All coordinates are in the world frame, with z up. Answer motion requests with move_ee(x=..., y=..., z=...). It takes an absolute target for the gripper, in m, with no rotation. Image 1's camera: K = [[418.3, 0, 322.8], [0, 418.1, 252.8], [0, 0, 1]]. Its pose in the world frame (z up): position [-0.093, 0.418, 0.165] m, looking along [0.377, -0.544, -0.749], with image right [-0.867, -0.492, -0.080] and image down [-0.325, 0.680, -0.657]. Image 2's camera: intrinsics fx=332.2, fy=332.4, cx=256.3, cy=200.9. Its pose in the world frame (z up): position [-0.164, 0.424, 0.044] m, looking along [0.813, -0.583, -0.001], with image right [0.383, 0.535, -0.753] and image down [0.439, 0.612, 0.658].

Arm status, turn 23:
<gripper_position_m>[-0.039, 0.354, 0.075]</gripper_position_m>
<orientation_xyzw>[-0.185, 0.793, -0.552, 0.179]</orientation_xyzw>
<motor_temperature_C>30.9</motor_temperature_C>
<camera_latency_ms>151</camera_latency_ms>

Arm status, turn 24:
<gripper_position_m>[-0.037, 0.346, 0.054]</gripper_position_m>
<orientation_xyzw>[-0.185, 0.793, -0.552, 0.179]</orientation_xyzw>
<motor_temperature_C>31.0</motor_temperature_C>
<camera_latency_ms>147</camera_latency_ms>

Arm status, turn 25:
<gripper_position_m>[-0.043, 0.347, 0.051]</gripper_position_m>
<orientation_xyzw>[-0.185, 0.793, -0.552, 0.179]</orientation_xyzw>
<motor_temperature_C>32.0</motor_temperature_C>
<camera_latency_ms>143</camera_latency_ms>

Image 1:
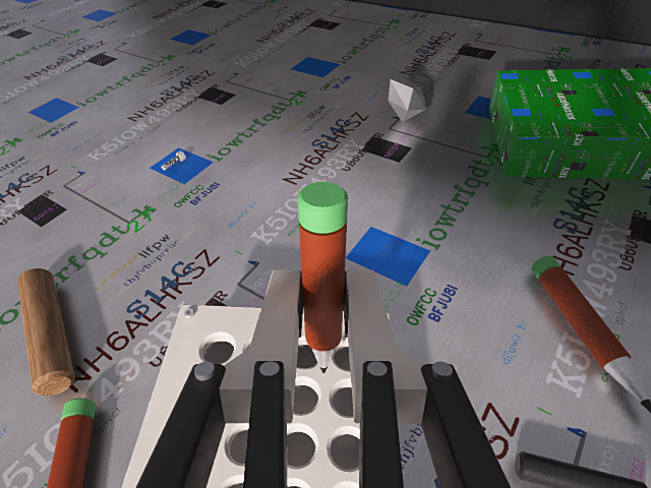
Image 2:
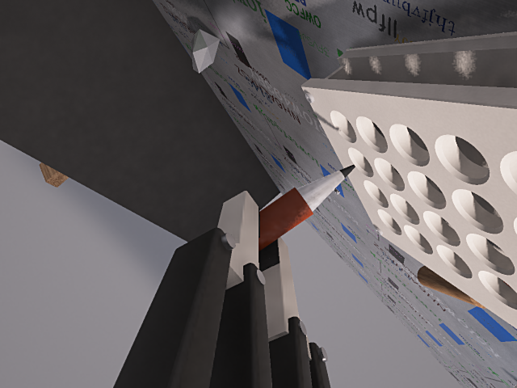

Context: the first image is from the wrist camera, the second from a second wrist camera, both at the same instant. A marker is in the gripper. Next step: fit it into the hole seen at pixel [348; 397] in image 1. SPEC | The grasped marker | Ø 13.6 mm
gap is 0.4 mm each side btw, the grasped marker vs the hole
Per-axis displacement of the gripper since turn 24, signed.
[-0.006, 0.001, -0.003]
